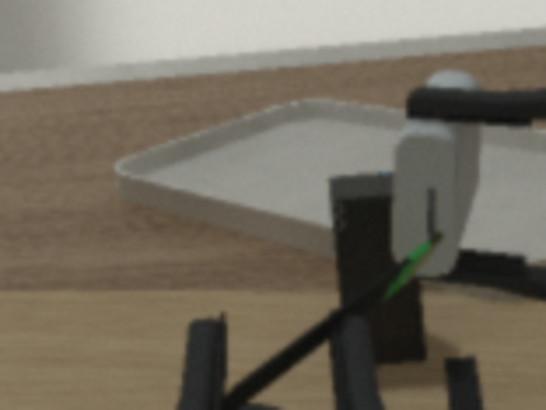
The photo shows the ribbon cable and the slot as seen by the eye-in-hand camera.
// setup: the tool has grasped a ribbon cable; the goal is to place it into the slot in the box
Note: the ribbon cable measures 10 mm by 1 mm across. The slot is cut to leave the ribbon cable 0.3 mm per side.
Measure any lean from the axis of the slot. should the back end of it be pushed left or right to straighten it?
right
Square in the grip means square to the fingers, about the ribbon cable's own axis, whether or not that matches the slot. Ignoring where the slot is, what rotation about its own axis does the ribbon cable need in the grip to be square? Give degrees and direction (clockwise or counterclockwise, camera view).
32° counterclockwise
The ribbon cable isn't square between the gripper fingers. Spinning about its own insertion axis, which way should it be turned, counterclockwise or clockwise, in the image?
counterclockwise
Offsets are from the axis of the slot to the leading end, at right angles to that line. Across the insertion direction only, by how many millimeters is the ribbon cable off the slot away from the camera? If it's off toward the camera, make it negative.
-15.7 mm
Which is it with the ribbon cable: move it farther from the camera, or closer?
Move it farther from the camera, 15.7 mm.
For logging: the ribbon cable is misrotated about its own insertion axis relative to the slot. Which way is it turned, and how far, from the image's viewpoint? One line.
clockwise 31 degrees
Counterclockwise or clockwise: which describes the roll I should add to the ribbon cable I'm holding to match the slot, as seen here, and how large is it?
Counterclockwise, 31°.
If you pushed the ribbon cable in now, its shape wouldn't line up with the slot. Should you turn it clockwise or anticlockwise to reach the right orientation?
Turn it anticlockwise.
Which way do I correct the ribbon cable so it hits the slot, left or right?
left
